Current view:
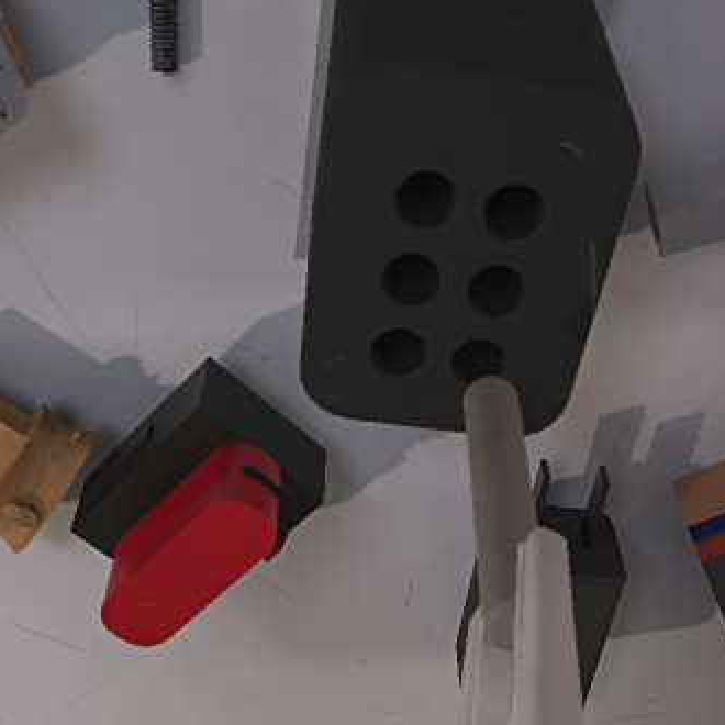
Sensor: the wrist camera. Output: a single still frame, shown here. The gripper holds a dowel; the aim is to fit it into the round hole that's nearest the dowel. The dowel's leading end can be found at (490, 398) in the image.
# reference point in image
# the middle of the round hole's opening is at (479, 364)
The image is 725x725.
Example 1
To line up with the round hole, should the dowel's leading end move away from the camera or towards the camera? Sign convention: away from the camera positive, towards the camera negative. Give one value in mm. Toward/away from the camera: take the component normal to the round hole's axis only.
1.6
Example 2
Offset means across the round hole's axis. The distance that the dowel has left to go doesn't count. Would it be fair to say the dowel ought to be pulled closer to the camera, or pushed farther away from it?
pushed
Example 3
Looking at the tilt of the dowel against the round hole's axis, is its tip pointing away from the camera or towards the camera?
Away
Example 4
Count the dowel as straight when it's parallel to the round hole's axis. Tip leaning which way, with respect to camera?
Away from the camera.
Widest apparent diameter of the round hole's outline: 55 px
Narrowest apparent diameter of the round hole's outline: 46 px
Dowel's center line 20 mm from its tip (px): (499, 471)
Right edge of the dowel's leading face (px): (512, 395)
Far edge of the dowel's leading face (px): (492, 416)
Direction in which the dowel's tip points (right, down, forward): [-0.02, -0.63, 0.77]
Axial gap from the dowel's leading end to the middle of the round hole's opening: 11.6 mm
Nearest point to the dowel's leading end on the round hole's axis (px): (483, 408)
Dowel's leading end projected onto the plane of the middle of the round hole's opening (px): (485, 355)
